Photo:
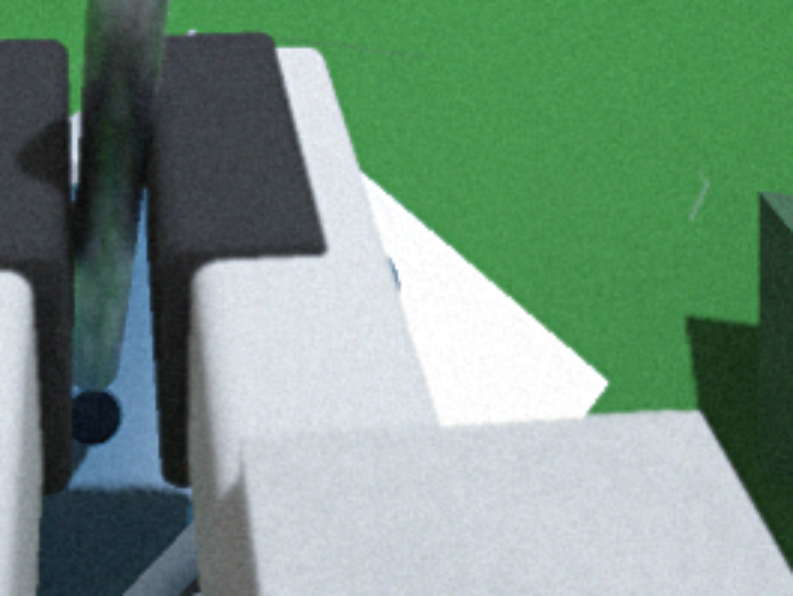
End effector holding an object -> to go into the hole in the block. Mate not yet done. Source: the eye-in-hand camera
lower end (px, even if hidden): x=92, y=366
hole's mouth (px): x=93, y=415
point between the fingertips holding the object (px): x=108, y=146
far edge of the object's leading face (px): x=92, y=345
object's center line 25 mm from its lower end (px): x=104, y=241
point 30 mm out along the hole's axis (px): x=93, y=278
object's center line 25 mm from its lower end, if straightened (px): x=92, y=239
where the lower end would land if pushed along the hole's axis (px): x=92, y=409
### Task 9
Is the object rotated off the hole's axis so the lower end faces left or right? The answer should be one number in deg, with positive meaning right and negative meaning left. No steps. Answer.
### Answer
-2
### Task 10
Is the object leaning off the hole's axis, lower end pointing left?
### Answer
yes
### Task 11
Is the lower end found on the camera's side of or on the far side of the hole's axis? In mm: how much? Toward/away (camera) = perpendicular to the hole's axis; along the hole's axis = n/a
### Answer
1 mm to the far side
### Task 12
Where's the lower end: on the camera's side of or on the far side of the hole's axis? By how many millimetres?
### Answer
1 mm to the far side
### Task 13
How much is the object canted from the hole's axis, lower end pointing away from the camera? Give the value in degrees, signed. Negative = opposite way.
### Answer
0
